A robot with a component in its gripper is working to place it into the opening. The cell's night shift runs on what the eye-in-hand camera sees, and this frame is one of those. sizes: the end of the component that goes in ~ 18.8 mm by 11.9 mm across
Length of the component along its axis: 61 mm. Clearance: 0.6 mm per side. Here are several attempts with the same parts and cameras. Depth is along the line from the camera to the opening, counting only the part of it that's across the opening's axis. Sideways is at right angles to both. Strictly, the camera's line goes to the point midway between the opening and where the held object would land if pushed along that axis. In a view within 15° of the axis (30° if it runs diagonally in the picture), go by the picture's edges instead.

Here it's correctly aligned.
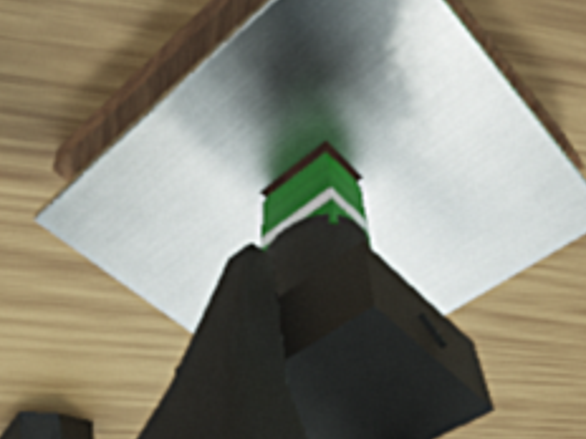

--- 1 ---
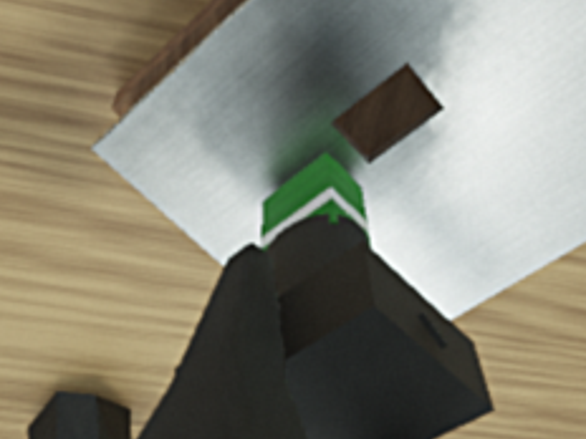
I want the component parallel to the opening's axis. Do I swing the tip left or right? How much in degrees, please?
right, 3 degrees
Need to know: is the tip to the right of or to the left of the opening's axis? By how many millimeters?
left, 16.9 mm
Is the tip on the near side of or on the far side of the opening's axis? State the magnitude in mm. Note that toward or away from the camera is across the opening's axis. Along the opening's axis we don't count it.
far side, 15.9 mm
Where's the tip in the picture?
(311, 192)
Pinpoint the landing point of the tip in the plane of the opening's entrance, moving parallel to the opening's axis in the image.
(311, 186)
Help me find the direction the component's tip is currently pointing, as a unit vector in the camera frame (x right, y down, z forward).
[0.01, -0.61, 0.80]

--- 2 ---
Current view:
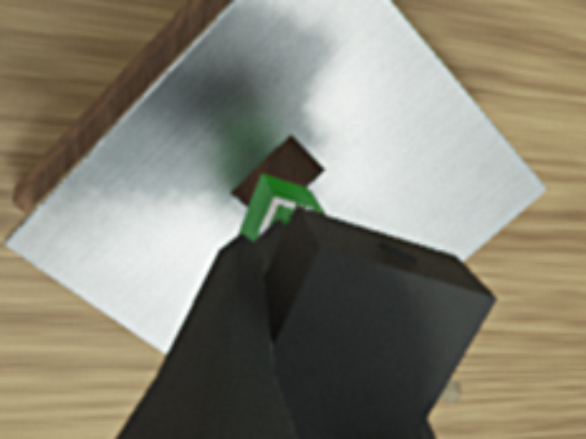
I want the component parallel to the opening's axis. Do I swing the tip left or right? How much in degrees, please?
right, 2 degrees
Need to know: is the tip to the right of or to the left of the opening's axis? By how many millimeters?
left, 5.0 mm
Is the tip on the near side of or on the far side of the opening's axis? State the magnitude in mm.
far side, 2.1 mm
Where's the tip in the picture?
(269, 217)
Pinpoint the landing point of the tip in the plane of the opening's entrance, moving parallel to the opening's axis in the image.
(262, 196)
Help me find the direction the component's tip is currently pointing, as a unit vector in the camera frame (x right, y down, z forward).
[-0.20, -0.42, 0.88]

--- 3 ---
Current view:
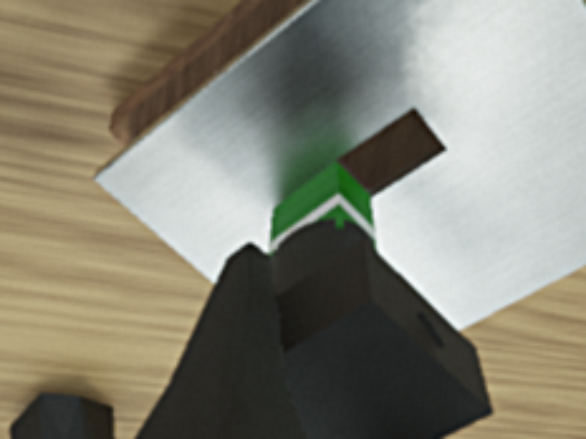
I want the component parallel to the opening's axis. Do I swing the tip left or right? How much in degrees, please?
left, 1 degree
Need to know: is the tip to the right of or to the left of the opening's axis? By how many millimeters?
left, 16.3 mm
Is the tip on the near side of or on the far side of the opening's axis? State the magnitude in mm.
far side, 8.8 mm
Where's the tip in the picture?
(321, 201)
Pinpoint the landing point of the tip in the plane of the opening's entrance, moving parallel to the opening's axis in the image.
(320, 200)
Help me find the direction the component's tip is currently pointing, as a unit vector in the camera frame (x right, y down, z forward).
[0.05, -0.57, 0.82]

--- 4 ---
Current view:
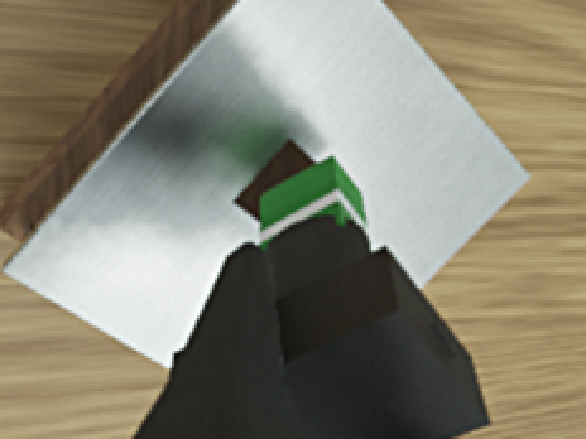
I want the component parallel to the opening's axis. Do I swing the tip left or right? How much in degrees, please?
left, 17 degrees
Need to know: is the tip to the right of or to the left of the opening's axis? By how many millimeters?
right, 3.5 mm
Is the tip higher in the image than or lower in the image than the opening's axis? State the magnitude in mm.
higher, 3.1 mm
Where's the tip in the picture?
(311, 192)
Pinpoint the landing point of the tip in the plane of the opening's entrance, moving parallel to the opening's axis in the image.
(293, 172)
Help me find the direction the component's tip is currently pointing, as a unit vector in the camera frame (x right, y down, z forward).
[0.01, -0.61, 0.80]

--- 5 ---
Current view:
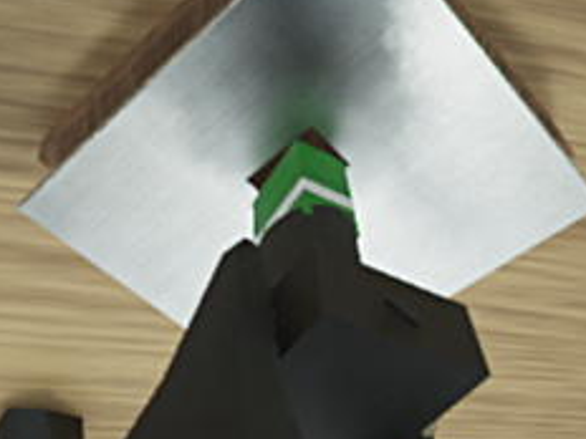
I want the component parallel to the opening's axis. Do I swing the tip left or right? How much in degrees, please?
right, 3 degrees
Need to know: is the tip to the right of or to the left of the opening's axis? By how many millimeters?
left, 0.2 mm
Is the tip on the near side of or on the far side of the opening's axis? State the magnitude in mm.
0.0 mm
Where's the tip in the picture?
(296, 180)
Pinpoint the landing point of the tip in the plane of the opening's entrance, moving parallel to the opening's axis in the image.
(296, 172)
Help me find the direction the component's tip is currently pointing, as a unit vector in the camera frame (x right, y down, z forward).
[-0.05, -0.65, 0.76]

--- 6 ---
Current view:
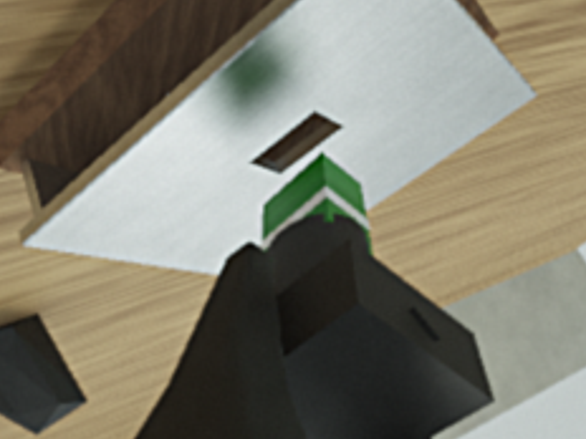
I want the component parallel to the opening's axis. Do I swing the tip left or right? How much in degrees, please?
left, 12 degrees
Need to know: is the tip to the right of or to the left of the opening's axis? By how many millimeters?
left, 1.7 mm
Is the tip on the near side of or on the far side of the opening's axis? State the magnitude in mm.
near side, 1.1 mm
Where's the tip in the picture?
(311, 192)
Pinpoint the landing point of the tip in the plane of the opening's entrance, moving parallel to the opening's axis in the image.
(289, 145)
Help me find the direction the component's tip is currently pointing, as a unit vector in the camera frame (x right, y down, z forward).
[0.01, -0.61, 0.80]
